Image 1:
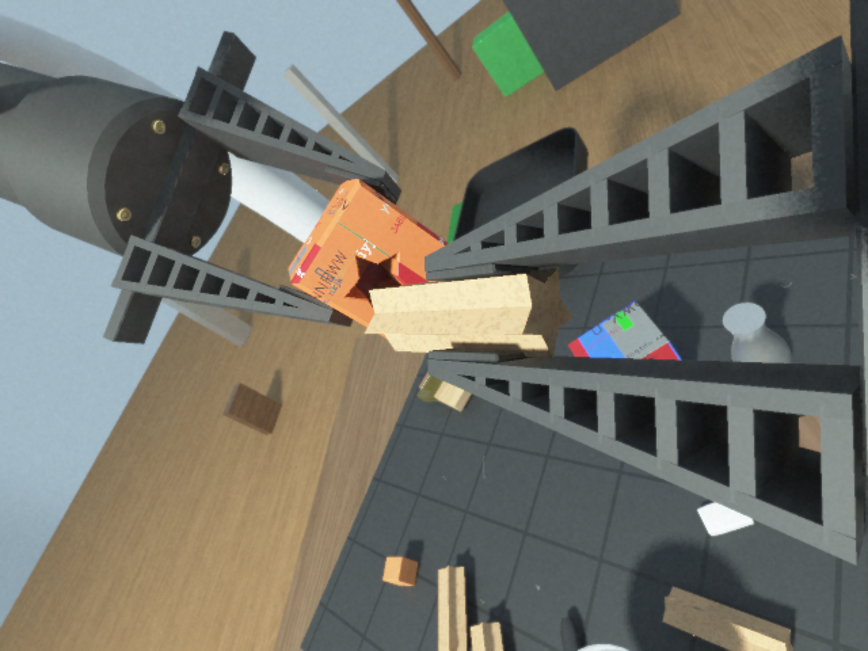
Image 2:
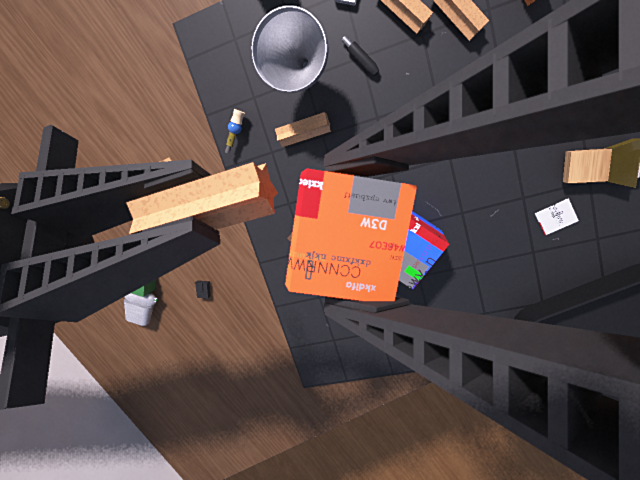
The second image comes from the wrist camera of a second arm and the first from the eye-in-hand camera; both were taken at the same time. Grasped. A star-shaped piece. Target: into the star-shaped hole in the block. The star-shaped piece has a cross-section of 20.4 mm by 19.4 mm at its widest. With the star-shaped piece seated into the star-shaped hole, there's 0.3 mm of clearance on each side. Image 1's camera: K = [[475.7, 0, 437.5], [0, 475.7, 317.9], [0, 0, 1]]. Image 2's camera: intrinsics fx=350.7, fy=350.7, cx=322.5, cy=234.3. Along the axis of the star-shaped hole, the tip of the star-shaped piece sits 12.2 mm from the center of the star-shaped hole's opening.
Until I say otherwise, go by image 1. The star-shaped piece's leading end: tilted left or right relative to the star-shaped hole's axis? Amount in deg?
left, 25.8 deg
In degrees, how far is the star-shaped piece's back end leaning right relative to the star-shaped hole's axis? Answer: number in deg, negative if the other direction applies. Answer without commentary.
25.8
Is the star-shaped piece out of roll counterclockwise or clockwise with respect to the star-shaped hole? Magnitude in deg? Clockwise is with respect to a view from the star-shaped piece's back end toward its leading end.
counterclockwise, 1.3 deg
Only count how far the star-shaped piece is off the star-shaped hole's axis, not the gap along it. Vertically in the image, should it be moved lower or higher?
Higher
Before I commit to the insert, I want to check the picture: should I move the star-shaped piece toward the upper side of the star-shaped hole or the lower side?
Move it toward the upper side in the picture.
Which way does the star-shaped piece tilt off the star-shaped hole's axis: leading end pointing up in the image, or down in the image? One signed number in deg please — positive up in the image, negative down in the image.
-11.3
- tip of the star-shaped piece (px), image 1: [390, 316]
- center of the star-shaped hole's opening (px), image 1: [379, 283]
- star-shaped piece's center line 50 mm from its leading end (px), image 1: [528, 311]
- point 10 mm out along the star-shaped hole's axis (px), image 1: [386, 289]
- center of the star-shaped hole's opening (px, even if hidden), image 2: [296, 208]
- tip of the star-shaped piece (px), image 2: [266, 185]
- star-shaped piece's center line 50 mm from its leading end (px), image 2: [155, 218]
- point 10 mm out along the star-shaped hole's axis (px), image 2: [269, 204]
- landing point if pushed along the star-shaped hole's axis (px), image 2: [299, 190]
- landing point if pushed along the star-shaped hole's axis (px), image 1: [381, 307]
